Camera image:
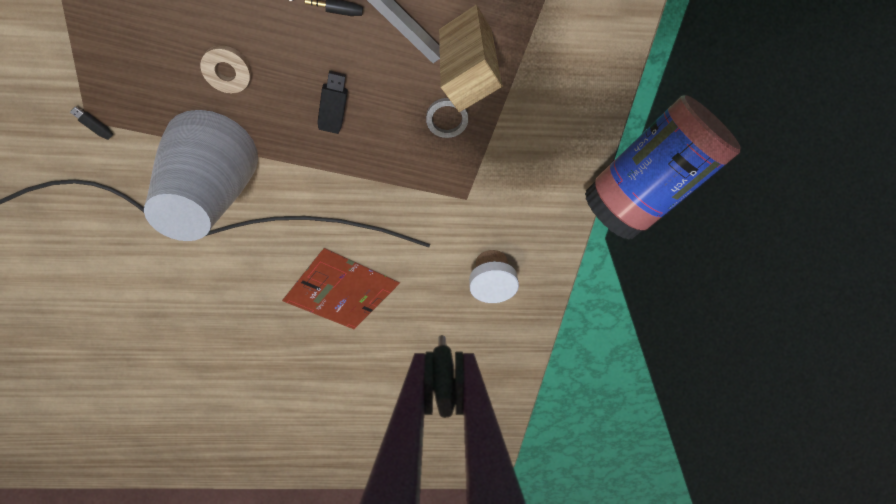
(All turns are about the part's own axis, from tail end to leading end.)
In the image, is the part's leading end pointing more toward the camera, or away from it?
Away
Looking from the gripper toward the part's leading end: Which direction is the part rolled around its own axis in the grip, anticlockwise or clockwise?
Anticlockwise
